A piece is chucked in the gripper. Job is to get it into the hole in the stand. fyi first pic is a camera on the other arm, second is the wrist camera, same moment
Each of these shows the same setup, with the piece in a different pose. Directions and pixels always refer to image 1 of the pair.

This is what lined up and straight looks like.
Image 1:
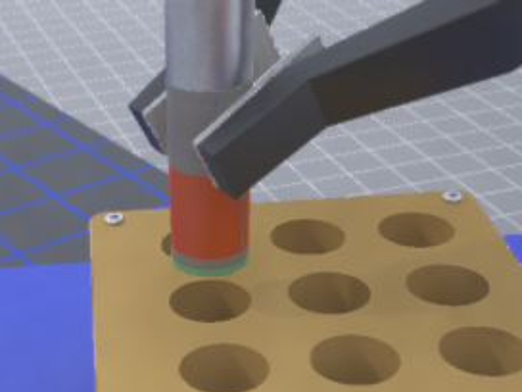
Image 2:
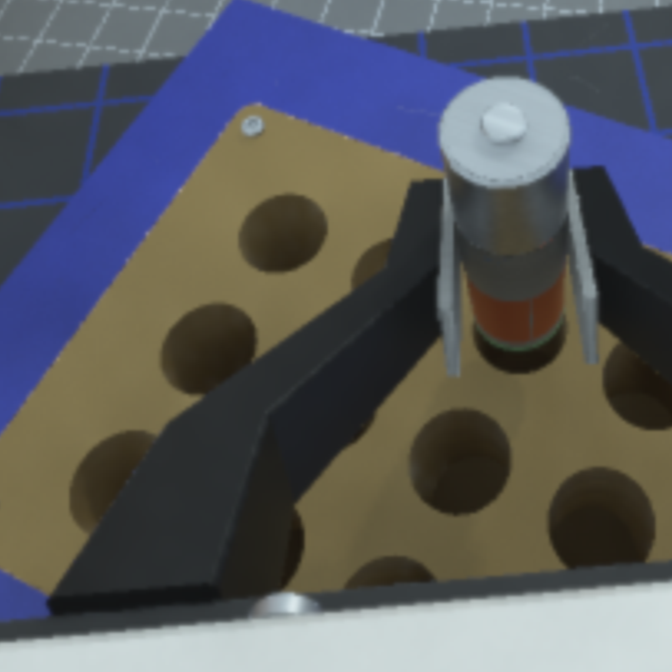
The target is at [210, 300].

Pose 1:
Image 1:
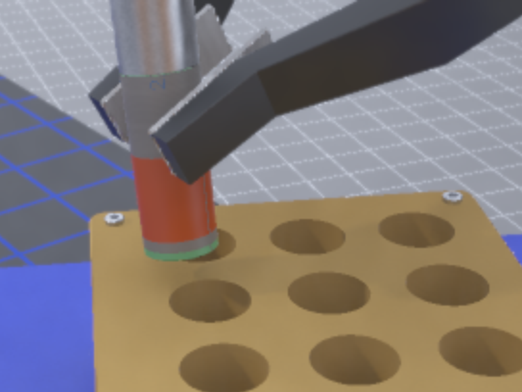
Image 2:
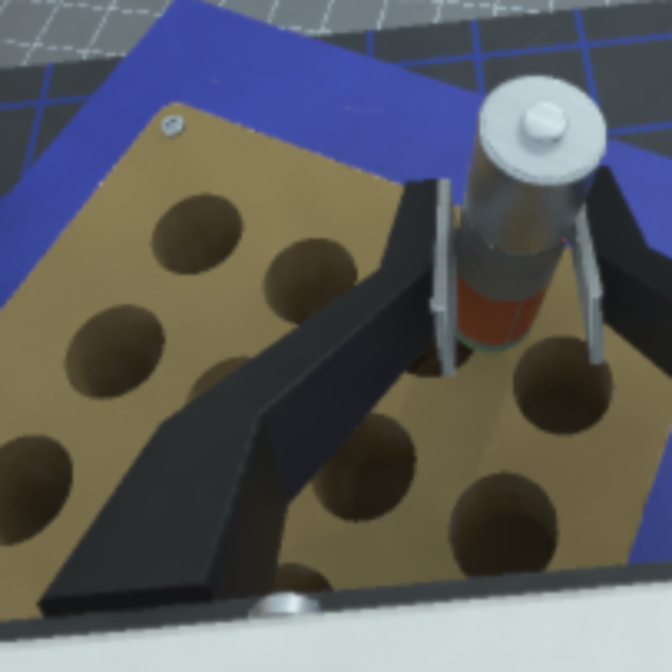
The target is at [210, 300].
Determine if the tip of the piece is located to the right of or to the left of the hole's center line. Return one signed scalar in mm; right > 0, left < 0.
-5.3

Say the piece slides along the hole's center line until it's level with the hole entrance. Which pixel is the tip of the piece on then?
[182, 279]

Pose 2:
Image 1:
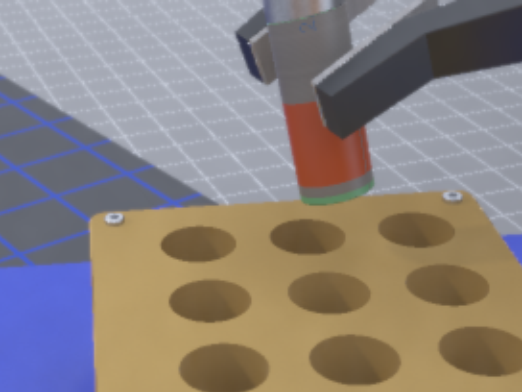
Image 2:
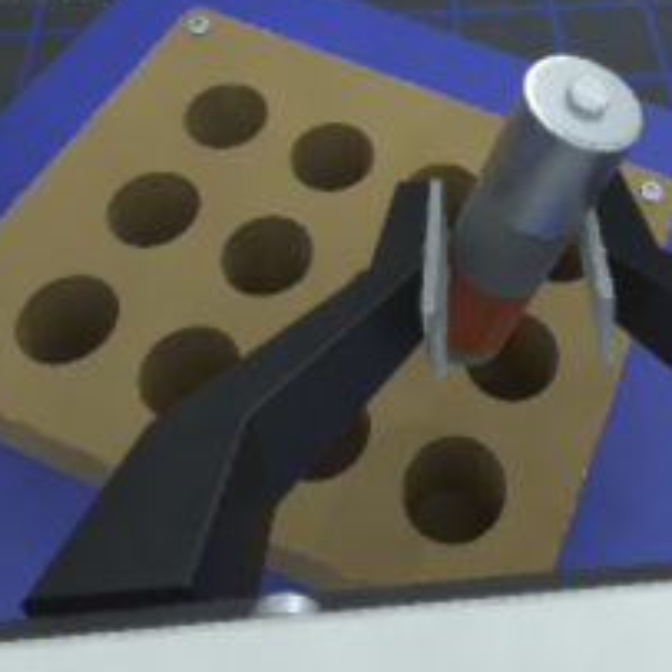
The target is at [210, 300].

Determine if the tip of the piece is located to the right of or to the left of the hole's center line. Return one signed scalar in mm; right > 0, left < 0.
+23.5

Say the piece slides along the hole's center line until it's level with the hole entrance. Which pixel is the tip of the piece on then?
[332, 253]

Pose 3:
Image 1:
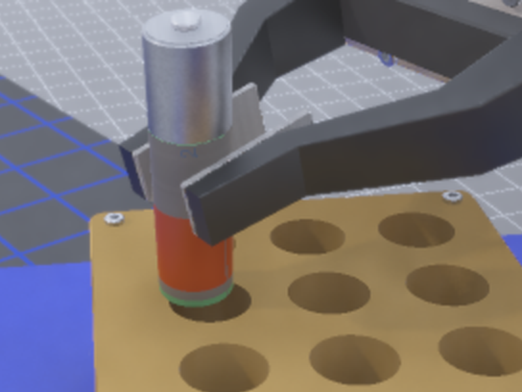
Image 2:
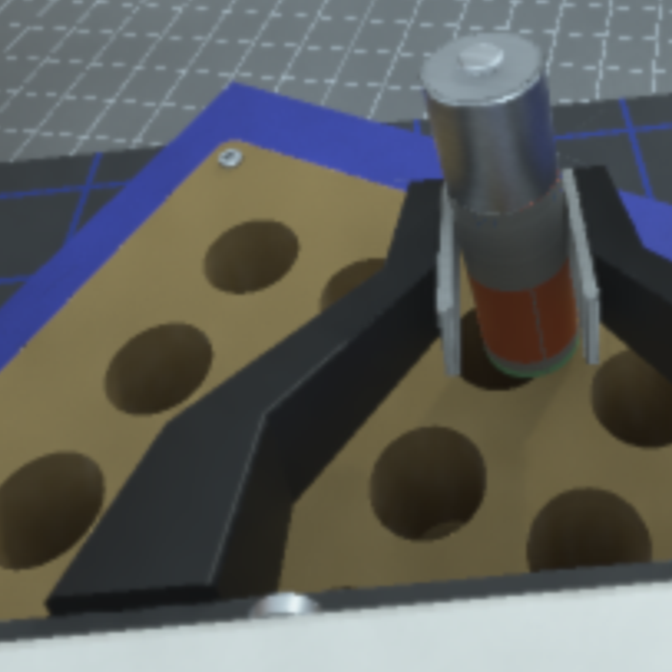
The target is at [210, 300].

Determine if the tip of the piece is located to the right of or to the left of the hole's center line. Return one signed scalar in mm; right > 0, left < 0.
-2.6

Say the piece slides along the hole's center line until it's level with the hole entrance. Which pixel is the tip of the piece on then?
[196, 289]

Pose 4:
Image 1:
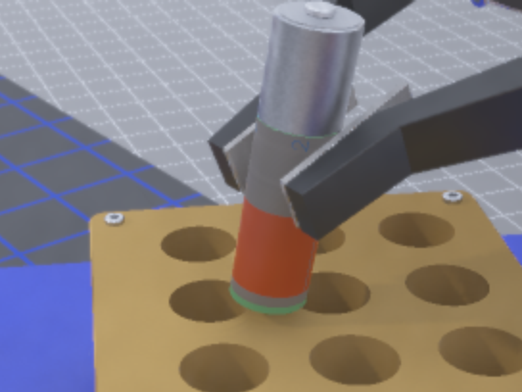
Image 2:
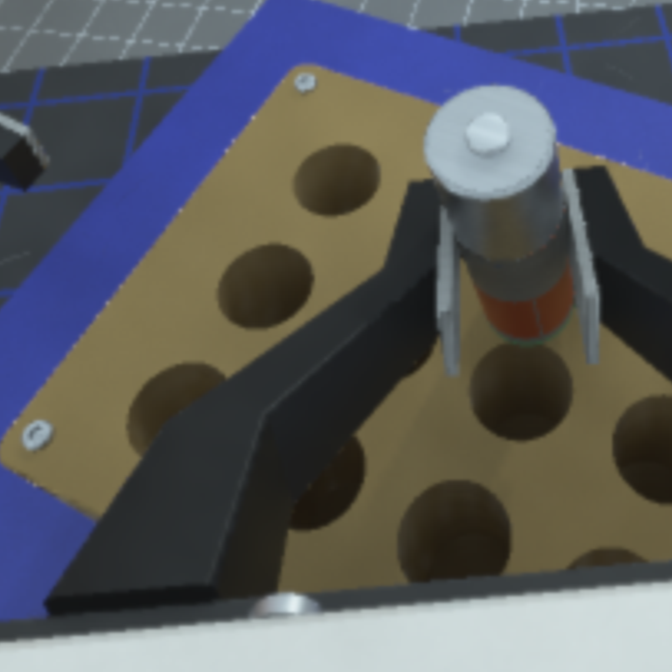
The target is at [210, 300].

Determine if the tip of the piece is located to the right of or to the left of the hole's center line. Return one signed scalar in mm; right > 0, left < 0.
+10.7

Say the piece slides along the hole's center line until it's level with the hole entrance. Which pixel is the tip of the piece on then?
[267, 307]

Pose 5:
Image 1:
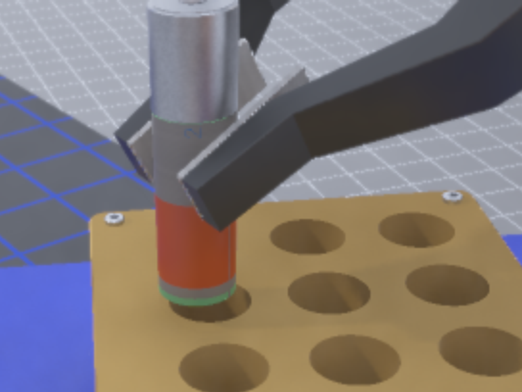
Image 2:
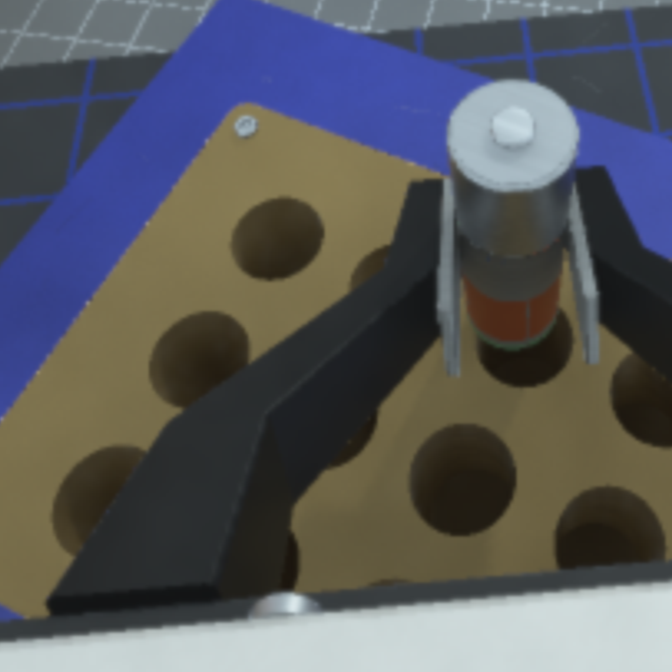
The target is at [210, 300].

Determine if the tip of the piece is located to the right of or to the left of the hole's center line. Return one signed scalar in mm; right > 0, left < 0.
-2.4

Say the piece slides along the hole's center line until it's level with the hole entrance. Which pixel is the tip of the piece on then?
[197, 310]
